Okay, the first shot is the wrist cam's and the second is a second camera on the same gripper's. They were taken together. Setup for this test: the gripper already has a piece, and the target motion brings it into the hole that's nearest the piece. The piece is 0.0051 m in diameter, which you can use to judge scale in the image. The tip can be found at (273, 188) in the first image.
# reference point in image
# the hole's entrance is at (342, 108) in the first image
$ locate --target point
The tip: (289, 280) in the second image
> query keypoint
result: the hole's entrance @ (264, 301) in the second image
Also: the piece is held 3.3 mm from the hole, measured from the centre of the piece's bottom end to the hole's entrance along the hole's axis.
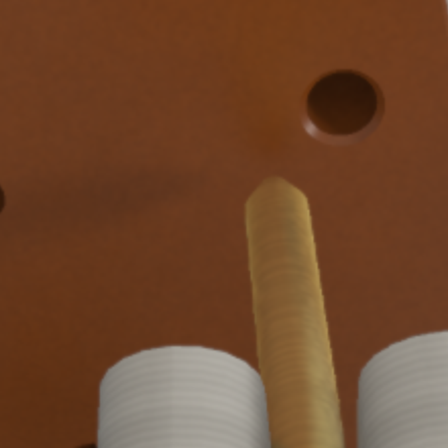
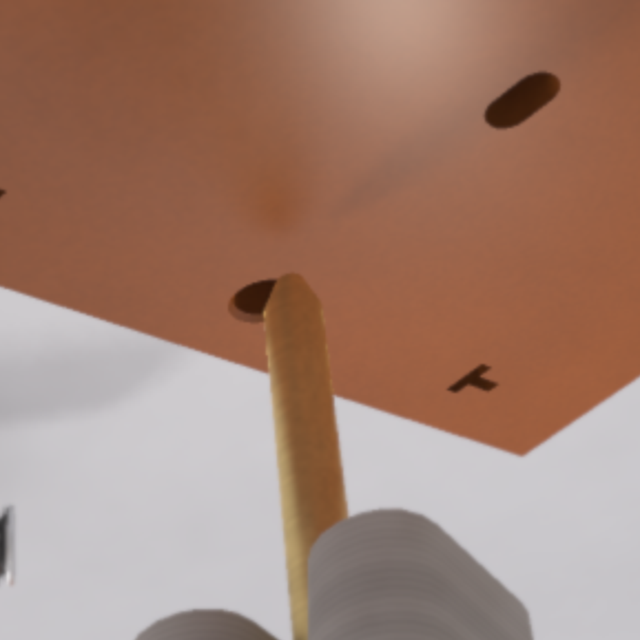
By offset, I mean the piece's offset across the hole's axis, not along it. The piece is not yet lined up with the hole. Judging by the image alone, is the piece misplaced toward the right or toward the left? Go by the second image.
Toward the right
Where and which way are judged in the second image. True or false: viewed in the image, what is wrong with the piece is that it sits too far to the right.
True
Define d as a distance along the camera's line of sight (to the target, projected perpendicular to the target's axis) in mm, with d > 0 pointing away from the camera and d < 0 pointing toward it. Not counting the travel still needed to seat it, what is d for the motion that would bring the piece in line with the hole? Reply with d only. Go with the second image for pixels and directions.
7.2
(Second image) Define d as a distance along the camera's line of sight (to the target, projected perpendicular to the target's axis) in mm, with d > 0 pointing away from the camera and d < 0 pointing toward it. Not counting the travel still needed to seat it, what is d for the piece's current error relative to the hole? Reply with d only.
-7.2
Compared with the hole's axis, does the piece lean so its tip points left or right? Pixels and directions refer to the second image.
right
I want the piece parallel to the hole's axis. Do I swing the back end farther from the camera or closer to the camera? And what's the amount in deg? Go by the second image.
closer, 1°
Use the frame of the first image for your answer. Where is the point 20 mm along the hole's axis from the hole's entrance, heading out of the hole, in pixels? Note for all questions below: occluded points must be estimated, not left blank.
(356, 257)
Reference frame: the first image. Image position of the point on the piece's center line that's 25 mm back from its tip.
(299, 397)
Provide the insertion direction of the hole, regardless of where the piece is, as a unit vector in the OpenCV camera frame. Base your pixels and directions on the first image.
[0.00, -0.70, 0.71]
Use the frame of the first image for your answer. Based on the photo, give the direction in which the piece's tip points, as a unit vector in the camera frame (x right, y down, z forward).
[-0.05, -0.70, 0.71]
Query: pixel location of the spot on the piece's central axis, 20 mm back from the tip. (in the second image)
(312, 493)
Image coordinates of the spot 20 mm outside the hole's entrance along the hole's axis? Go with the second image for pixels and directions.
(295, 498)
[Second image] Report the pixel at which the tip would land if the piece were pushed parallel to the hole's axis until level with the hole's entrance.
(284, 251)
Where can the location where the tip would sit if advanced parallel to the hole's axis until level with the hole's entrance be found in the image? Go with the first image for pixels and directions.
(273, 166)
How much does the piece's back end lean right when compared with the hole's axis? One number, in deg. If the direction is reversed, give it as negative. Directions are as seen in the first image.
3
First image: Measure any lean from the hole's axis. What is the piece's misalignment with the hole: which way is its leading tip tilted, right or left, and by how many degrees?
Left, 3 degrees
